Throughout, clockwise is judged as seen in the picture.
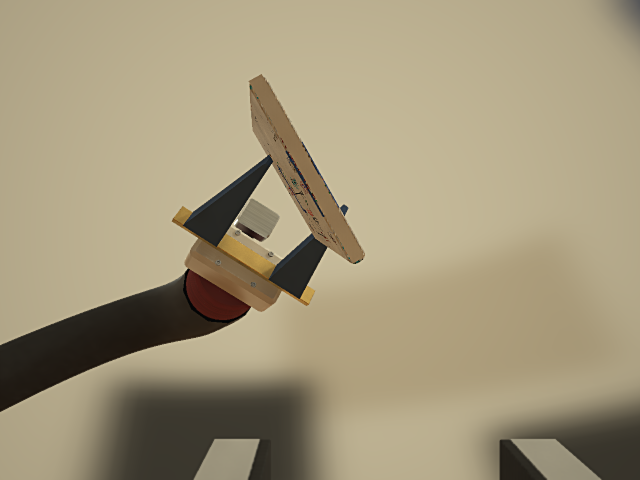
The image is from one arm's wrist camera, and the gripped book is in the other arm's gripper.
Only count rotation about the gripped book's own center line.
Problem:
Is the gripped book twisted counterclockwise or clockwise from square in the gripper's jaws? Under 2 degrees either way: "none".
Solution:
clockwise
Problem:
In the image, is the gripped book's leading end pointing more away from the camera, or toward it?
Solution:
toward
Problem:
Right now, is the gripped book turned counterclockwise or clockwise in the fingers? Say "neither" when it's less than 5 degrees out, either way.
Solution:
clockwise
